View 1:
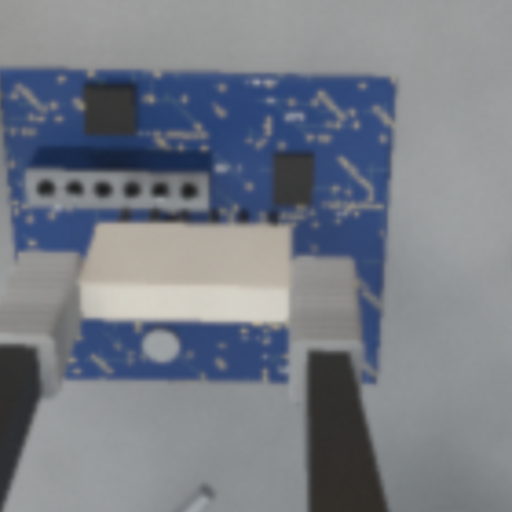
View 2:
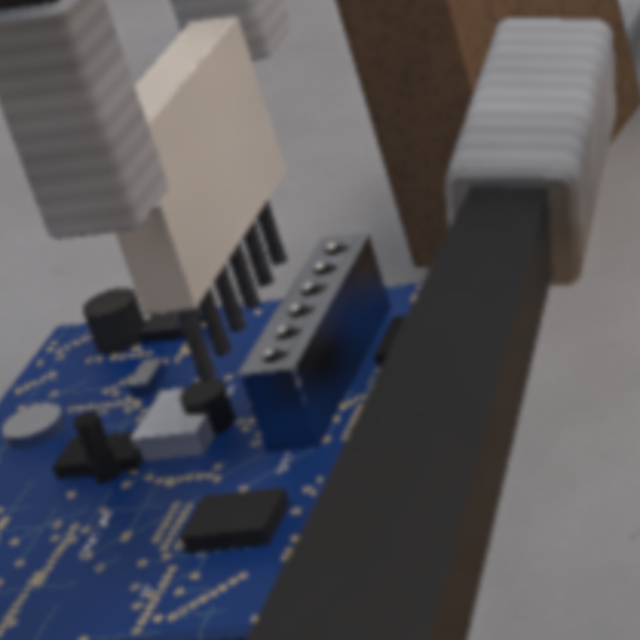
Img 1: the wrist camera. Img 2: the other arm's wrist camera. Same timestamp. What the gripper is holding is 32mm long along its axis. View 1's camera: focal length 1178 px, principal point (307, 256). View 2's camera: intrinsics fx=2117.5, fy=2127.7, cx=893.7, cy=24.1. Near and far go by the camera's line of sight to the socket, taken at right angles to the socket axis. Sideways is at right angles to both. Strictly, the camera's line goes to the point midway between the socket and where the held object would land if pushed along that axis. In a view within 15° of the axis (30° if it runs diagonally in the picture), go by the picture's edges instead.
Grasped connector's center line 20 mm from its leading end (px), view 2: (195, 168)
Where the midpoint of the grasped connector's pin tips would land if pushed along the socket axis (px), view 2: (262, 366)
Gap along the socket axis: 7.1 mm
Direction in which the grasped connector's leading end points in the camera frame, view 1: [-0.01, -0.46, 0.89]
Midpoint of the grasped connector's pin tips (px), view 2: (245, 316)
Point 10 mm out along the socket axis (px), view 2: (285, 230)
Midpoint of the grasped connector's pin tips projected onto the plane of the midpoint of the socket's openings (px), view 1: (202, 196)
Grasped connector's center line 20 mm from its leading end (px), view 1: (190, 266)
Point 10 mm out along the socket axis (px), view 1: (110, 214)
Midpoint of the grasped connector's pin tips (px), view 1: (199, 213)
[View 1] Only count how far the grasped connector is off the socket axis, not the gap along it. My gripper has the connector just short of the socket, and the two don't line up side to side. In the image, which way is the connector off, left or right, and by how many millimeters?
Right, 14.8 mm
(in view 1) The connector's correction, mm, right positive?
-14.8 mm
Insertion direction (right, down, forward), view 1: [-0.01, -0.46, 0.89]
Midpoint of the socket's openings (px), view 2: (307, 299)
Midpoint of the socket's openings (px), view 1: (117, 190)
